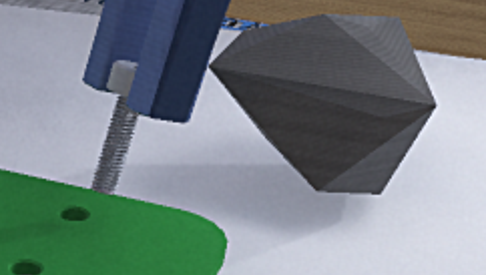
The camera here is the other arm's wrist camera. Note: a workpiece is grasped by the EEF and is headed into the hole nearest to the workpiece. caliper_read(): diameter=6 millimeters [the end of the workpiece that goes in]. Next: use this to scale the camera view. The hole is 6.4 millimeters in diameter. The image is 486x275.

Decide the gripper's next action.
Swing the workpiece's tail end 10.8° left and 11.8° to the near side, pivoting on its tip. Shift the workpiece 5.9 mm left and 0.7 mm to the far side. Then slide it straight in.

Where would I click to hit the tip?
[102, 191]

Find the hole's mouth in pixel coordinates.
[73, 213]

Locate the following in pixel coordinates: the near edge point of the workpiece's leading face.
[103, 194]

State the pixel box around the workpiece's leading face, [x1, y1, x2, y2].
[90, 186, 115, 195]

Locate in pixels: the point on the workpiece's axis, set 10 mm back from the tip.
[115, 147]

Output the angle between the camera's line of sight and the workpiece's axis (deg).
76.5

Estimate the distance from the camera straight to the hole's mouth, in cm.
26.3 cm

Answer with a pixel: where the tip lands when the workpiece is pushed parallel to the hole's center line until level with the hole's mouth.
[99, 217]

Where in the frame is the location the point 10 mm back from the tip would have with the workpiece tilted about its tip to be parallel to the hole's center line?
[107, 149]

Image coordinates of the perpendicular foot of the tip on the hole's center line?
[76, 187]
